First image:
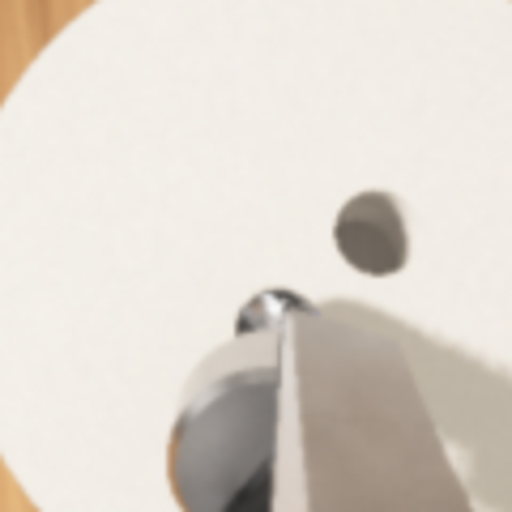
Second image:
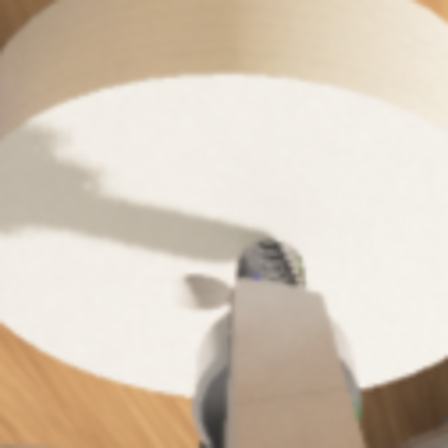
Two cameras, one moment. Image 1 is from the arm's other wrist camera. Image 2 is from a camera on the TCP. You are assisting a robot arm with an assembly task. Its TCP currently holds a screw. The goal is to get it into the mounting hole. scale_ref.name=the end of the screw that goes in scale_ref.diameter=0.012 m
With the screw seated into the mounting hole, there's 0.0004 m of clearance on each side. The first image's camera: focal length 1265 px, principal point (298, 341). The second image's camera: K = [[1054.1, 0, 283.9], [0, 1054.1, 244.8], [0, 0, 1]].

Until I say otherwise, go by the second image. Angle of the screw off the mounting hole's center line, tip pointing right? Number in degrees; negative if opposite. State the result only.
-1
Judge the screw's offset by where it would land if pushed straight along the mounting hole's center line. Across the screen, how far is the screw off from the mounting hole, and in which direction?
12.3 mm to the right
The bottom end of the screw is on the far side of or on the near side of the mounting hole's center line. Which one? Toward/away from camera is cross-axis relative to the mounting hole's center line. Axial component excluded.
Near side
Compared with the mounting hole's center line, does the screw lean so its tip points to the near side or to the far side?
Far side
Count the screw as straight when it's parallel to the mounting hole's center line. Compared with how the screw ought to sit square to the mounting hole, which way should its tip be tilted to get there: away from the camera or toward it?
Toward it
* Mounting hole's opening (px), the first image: (377, 232)
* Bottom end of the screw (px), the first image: (278, 325)
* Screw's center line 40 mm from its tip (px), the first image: (273, 462)
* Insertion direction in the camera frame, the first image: [-0.09, 0.12, 0.99]
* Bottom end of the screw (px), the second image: (270, 268)
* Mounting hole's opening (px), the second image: (198, 293)
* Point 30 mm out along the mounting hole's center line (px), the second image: (188, 445)
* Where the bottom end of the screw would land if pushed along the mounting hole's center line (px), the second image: (270, 247)
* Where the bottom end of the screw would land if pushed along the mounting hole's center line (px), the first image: (276, 329)
